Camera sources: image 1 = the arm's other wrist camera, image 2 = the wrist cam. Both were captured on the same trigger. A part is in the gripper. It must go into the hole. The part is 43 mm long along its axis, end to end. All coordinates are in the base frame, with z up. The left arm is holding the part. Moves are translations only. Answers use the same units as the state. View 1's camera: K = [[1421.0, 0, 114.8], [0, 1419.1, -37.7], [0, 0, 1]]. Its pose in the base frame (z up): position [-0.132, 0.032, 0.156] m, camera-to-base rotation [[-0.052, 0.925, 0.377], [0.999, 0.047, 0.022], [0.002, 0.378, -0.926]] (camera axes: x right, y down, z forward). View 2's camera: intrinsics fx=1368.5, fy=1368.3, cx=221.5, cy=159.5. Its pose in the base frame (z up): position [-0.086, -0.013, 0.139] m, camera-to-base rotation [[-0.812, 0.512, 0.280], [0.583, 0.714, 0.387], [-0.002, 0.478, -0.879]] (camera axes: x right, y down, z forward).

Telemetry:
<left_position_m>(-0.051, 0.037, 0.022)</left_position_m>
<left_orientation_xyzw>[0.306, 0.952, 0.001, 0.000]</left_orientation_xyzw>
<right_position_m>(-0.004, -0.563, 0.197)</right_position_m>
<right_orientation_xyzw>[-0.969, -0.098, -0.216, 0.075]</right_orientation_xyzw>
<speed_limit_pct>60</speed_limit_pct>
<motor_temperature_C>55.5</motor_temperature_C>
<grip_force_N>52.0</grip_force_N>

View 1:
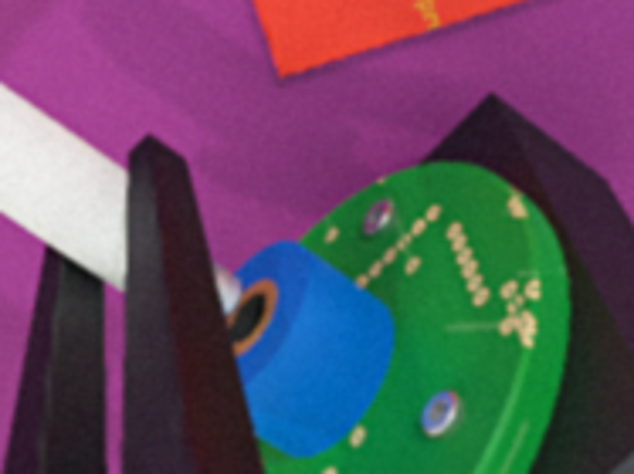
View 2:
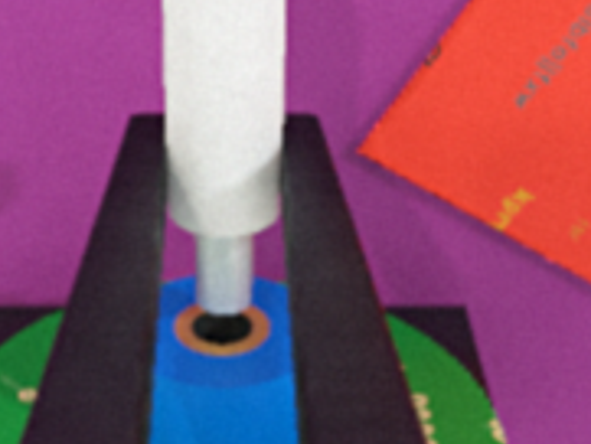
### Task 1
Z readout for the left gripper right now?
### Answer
0.022 m
